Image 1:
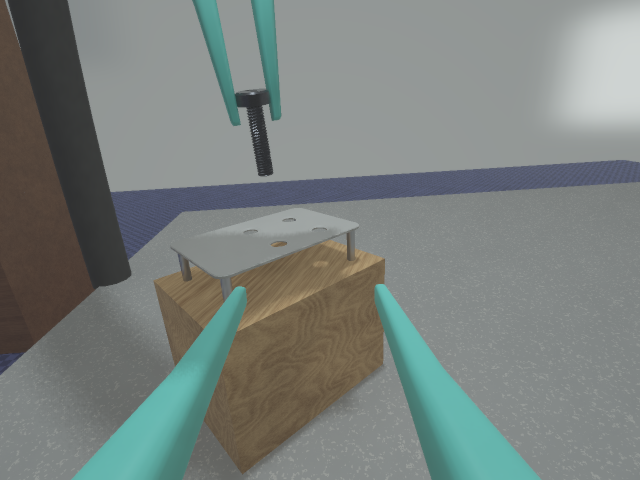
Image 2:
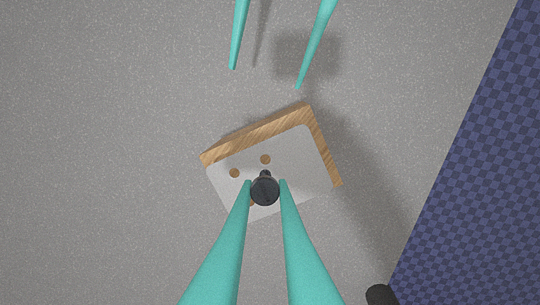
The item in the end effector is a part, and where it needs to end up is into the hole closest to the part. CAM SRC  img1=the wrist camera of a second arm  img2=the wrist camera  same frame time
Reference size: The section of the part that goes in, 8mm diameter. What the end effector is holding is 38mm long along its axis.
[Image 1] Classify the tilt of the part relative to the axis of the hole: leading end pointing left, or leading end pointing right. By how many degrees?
3 degrees right

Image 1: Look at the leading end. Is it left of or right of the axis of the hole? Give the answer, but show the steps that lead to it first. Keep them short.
Leading end at [265, 174], hole at [278, 242]
Gap along the axis ≈ 37.2 mm
Pushed straight in, it lands at [273, 243]
Its miss has a component of 5.6 px left
Scale that way ≈ 1.88 px/mm
Offset = 5.6 / 1.88 = 3.0 mm
Final answer: left

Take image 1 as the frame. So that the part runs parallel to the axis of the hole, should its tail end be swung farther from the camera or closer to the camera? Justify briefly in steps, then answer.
If it were straight, the part would be seen about 80° from end-on
It's seen about 72° from end-on
Its tail end leans 80 - 72 = 8° closer to the camera, so its leading end points farther from the camera
Final answer: farther

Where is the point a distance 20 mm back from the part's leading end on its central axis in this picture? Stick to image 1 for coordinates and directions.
[258, 132]

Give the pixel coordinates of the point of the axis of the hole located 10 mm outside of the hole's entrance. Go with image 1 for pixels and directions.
[277, 224]

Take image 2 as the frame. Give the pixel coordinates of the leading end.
[265, 174]

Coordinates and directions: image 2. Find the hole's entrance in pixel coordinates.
[265, 159]

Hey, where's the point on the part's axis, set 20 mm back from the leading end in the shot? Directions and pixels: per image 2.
[265, 182]

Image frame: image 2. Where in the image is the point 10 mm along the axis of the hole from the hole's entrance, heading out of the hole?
[264, 163]

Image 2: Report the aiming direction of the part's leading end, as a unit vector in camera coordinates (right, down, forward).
[-0.02, -0.12, 0.99]

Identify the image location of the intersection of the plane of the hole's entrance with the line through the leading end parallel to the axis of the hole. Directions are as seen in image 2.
[269, 158]

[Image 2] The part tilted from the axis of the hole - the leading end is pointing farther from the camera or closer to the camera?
farther

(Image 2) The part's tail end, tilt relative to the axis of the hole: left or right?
right
